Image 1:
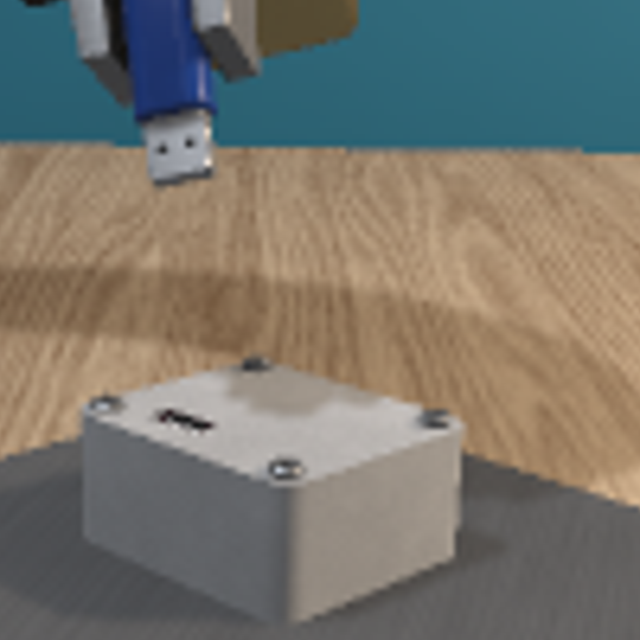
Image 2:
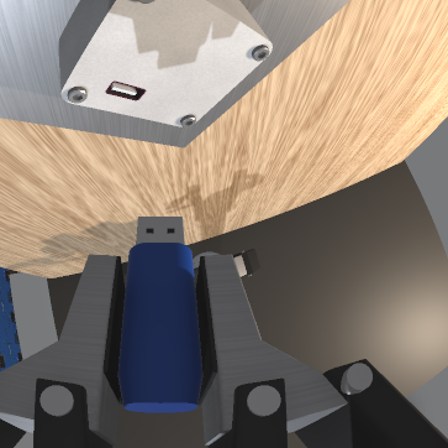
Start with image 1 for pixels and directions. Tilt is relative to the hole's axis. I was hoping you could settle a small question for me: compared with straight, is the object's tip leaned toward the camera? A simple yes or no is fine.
Yes
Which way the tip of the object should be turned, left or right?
It should be turned to the left.
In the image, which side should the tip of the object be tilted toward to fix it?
Left
